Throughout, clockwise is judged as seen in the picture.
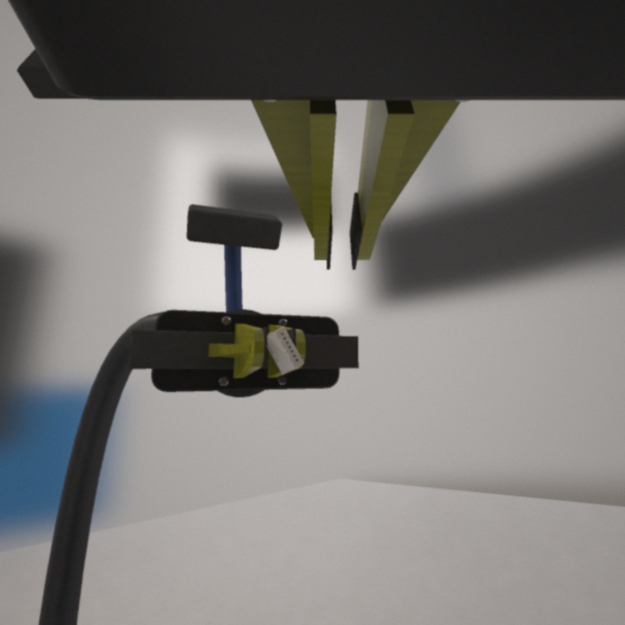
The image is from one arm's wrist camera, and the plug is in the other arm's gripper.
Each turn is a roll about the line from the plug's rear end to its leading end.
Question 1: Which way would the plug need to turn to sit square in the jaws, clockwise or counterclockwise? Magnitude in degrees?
clockwise, 30°
